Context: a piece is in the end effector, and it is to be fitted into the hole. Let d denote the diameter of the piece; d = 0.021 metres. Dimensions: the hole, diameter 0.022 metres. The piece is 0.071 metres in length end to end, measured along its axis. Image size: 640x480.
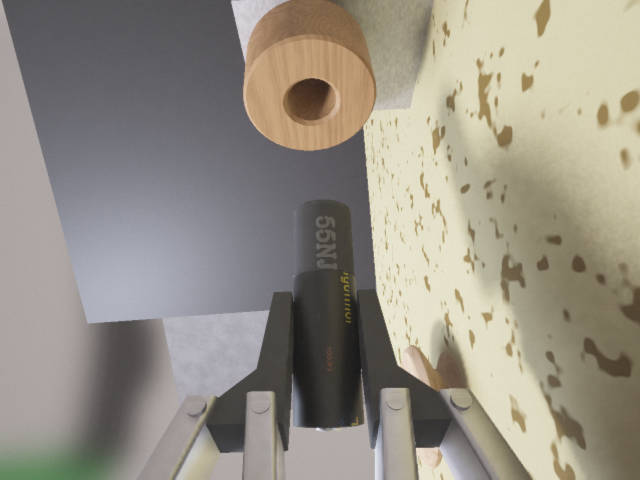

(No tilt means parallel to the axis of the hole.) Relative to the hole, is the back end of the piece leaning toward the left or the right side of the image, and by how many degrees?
Toward the left side, 3 degrees

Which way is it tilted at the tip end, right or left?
right

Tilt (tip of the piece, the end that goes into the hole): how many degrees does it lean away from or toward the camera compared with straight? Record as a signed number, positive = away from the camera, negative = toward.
-8°

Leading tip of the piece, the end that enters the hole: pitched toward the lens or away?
Toward the lens

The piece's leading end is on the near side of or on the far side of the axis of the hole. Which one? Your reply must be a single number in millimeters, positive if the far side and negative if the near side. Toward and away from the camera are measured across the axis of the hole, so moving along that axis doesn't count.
+4.9

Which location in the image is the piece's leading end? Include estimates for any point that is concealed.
(322, 212)

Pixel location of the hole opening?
(311, 103)

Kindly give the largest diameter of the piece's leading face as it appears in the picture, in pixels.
56 px

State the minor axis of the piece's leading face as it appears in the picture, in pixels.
27 px

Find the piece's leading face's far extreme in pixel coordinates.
(323, 225)

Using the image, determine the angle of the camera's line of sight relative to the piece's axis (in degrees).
62°

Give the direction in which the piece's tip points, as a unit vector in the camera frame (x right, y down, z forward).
[-0.02, -0.92, 0.40]

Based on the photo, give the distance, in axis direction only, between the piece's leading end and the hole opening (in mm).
56.3 mm

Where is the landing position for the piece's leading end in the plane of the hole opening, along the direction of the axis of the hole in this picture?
(314, 112)

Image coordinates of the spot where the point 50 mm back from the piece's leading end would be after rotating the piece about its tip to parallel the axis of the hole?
(333, 349)
